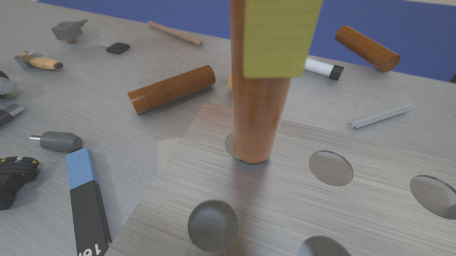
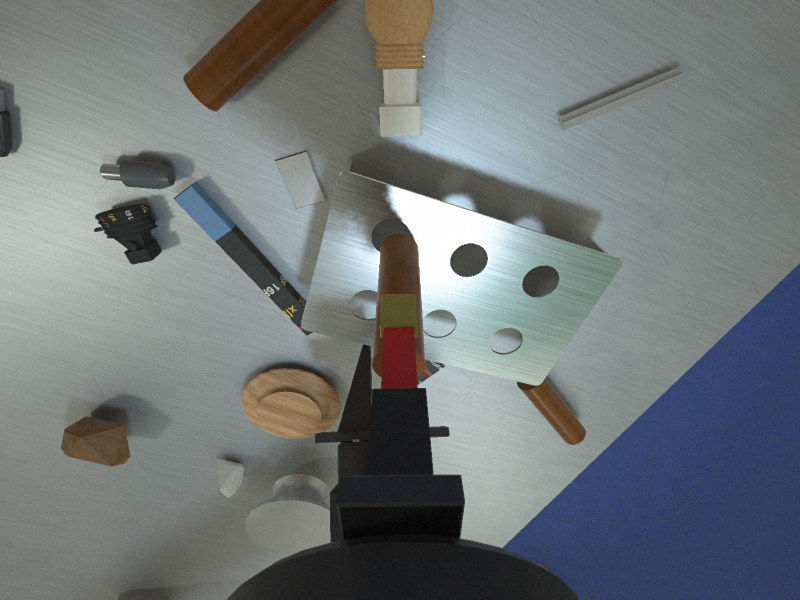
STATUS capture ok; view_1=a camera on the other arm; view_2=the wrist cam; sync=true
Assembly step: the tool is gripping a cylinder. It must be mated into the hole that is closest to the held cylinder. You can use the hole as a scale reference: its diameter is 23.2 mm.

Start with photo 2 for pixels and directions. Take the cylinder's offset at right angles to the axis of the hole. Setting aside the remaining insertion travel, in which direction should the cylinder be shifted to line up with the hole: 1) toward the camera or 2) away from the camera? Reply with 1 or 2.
1
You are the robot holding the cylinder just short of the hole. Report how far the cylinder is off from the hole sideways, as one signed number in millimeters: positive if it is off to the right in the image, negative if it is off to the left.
+4.5 mm
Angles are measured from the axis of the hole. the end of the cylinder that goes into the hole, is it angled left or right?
right
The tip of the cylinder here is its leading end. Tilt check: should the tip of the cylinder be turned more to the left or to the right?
left
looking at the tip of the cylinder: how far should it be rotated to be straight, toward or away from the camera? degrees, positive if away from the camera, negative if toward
+8°
